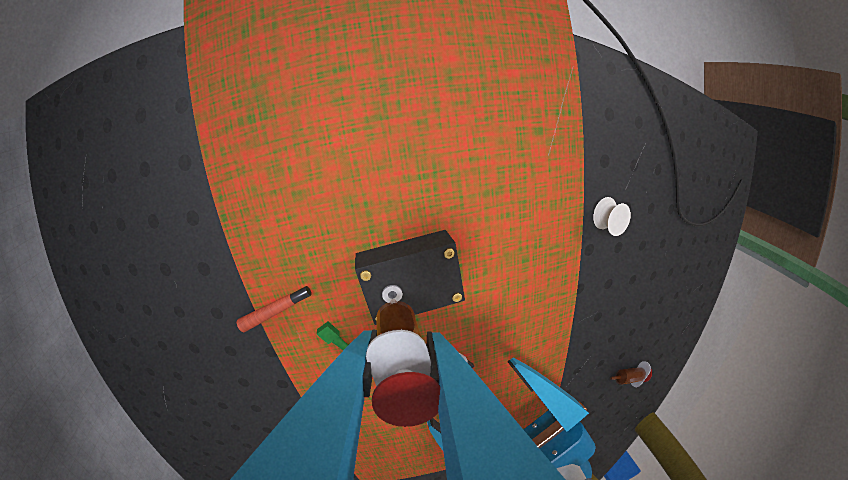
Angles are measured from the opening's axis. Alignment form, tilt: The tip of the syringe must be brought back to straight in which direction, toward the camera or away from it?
The tip must be brought back 9.9° toward the camera.
